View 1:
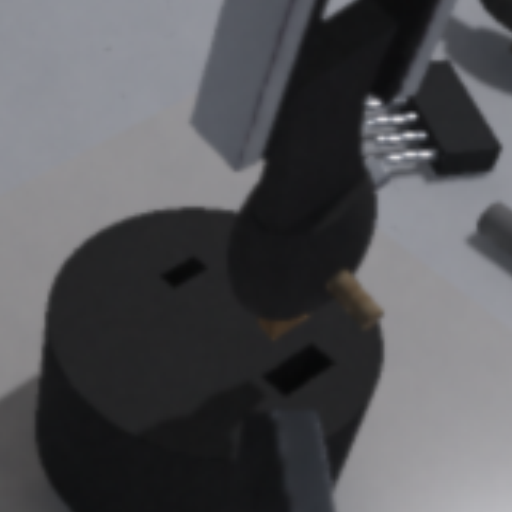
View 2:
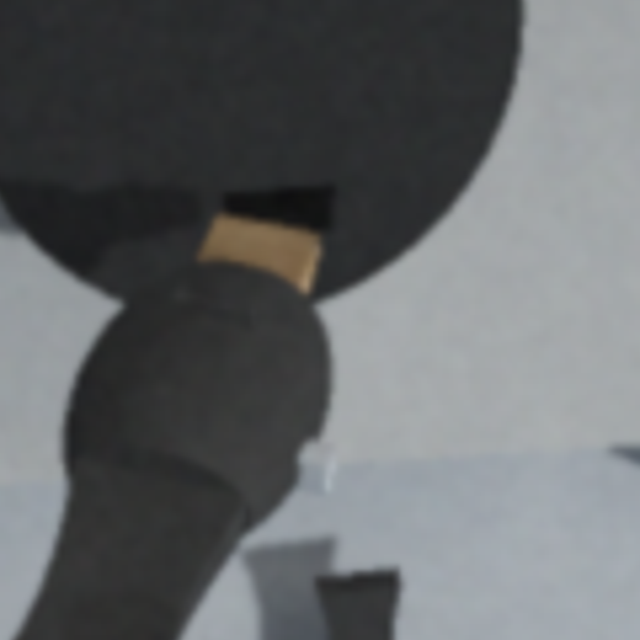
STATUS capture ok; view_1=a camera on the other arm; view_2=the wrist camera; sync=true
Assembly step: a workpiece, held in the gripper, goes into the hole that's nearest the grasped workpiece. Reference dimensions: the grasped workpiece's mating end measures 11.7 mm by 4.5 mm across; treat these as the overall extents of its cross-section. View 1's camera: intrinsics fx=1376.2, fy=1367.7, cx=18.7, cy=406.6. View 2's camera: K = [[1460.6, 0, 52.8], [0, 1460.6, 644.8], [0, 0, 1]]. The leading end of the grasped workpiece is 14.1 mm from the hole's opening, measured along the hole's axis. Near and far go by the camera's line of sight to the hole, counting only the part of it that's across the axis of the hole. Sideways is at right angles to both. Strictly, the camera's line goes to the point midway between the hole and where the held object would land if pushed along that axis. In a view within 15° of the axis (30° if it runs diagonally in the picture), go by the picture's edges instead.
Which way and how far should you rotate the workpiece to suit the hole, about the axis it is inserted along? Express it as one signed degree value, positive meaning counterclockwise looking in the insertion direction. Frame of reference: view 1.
+6°
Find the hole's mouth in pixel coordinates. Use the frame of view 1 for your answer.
(298, 369)
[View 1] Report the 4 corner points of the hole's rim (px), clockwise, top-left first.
(261, 376), (311, 342), (335, 363), (285, 397)
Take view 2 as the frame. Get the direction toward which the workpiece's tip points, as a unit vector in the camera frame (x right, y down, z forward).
[0.32, -0.73, 0.61]
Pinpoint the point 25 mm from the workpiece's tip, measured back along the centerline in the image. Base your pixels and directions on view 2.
(209, 377)
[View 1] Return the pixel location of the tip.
(291, 313)
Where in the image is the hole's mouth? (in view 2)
(276, 213)
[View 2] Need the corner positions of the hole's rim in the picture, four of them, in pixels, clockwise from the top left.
(221, 193), (333, 185), (331, 233), (222, 241)
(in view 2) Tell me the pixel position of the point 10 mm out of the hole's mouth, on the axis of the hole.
(285, 251)
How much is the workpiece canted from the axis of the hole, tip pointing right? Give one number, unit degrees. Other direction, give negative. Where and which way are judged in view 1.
4
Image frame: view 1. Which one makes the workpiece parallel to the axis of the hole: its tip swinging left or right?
left
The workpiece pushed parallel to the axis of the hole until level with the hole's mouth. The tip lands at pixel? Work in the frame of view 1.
(275, 364)
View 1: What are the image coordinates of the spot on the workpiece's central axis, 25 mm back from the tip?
(299, 249)
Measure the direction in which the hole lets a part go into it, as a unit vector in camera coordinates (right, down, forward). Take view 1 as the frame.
[-0.05, 0.61, 0.79]
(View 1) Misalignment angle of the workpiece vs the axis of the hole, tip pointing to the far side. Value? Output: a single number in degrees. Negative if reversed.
20
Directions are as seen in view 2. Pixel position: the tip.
(266, 241)
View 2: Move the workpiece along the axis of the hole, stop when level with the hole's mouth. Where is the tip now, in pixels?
(255, 188)
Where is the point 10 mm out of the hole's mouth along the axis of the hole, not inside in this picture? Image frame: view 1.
(310, 334)
